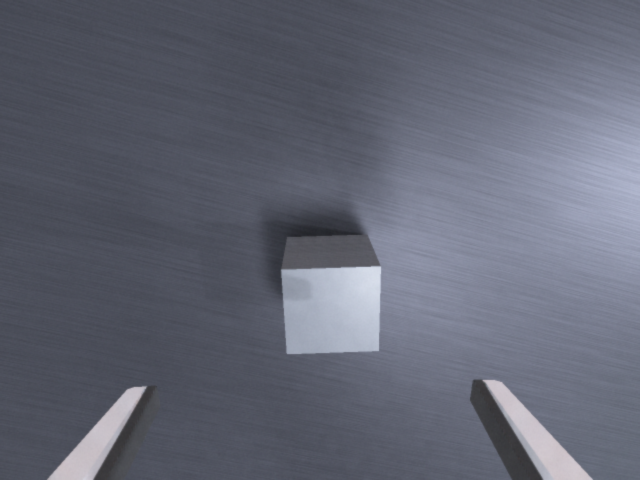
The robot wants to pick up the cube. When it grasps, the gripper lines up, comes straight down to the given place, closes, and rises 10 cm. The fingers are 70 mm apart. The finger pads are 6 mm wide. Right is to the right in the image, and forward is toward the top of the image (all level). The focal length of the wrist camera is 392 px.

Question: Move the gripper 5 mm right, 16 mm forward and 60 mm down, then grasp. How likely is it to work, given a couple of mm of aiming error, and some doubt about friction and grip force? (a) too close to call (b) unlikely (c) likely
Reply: a

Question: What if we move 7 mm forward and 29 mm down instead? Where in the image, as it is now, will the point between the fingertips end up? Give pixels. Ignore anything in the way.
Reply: (314, 303)

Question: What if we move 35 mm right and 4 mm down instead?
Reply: (465, 377)

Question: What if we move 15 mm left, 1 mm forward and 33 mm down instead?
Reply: (266, 315)

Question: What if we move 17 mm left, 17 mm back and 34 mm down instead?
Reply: (260, 361)

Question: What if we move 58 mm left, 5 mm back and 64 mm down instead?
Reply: (161, 286)

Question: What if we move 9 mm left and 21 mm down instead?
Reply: (281, 338)
